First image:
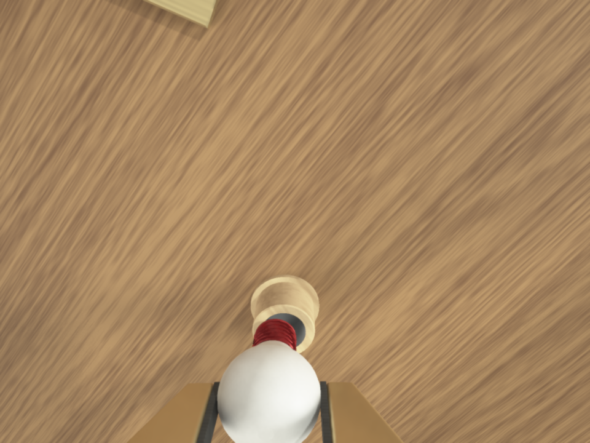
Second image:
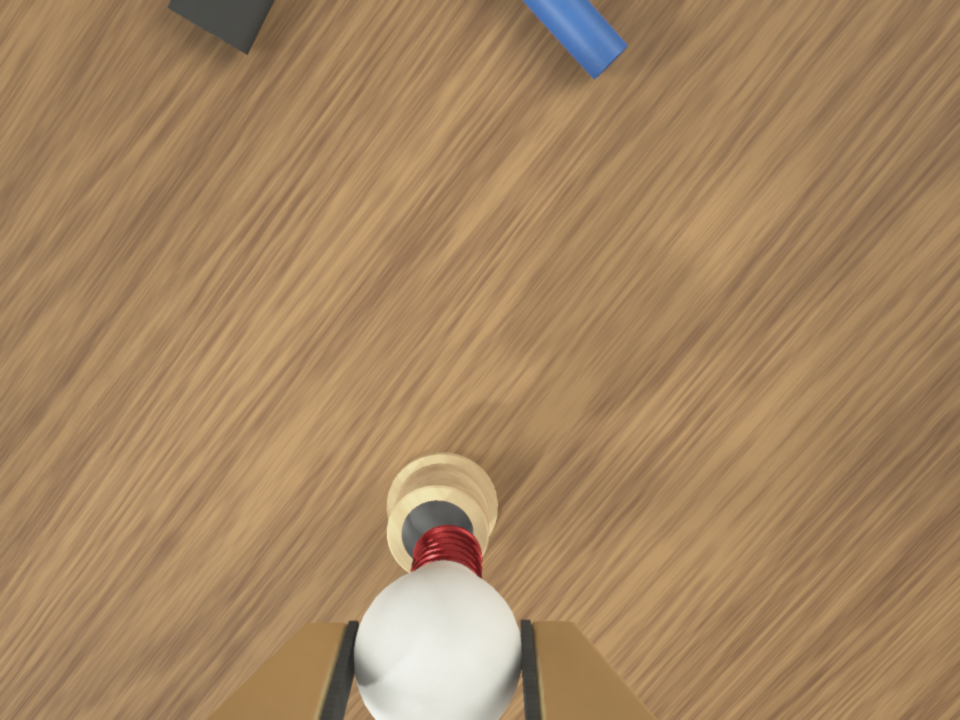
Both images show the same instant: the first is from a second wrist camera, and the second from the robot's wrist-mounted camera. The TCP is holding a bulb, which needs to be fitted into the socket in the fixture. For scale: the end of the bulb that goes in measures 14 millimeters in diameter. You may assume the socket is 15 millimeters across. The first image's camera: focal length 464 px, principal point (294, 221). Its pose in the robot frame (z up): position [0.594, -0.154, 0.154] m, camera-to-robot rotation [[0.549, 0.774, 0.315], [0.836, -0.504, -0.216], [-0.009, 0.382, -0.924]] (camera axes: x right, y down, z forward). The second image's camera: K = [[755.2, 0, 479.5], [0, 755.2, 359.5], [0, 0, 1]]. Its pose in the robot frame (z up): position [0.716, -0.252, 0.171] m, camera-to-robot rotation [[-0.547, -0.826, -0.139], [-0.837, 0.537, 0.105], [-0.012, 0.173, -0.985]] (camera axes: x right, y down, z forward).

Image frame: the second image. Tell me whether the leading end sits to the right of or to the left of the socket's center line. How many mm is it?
Right, 2.7 mm

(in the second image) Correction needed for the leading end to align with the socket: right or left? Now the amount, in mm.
Left, 2.7 mm
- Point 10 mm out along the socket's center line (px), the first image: (282, 351)
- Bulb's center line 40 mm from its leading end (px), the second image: (434, 696)

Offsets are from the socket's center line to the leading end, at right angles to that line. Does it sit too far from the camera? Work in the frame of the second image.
Yes.
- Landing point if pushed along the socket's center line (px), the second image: (449, 543)
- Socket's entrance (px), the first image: (283, 331)
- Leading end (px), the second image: (448, 554)
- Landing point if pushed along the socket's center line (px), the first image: (276, 327)
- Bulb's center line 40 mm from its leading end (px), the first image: (266, 423)
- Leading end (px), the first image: (275, 336)

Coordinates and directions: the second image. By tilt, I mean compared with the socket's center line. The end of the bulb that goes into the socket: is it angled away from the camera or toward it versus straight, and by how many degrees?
Toward the camera, 6.2°
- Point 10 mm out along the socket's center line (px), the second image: (434, 555)

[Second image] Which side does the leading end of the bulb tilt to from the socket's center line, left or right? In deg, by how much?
Left, 1.0°
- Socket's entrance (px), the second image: (437, 534)
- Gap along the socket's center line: 5.2 mm

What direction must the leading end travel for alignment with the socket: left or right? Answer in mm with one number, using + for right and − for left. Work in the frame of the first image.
2.6

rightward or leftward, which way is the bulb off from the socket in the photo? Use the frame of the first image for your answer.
leftward
